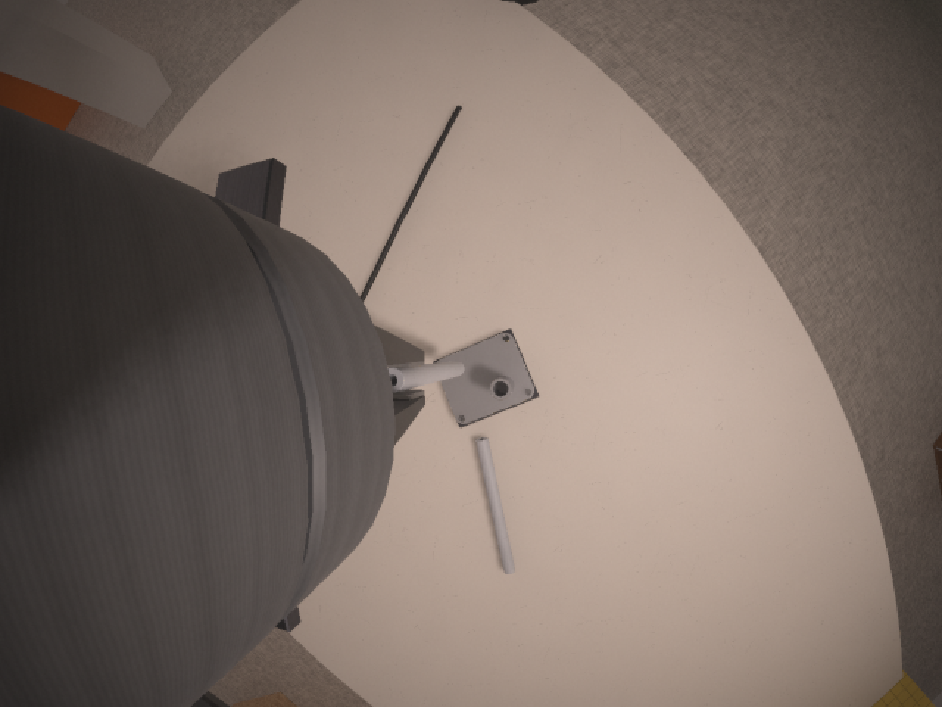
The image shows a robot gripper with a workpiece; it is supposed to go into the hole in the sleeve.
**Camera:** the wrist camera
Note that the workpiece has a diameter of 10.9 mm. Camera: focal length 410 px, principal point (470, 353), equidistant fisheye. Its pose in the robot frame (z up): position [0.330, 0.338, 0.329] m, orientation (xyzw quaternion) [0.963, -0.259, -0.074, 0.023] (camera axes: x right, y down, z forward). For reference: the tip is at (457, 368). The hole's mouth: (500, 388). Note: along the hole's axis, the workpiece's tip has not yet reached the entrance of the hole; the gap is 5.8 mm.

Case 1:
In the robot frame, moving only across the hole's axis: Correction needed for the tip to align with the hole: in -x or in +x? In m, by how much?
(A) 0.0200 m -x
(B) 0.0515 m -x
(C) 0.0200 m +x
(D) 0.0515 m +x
C
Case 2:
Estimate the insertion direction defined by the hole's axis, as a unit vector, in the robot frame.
[-0.01, -0.09, -1.00]
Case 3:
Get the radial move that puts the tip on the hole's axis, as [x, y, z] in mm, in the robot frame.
[20.0, -28.7, 2.3]
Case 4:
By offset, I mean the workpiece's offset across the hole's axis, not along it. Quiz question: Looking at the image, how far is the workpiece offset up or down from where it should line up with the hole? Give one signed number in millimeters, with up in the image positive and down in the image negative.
+15.0 mm
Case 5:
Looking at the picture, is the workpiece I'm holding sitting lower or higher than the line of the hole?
higher
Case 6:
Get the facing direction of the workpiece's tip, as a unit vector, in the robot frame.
[-0.01, -0.09, -1.00]
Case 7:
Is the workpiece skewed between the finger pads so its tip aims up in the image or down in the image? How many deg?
0°
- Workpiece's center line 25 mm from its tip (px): (449, 369)
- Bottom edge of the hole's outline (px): (500, 396)
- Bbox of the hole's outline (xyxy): [493, 381, 508, 396]
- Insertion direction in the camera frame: [0.16, 0.00, 0.99]
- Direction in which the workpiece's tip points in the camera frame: [0.16, 0.00, 0.99]
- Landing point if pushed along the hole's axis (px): (458, 368)
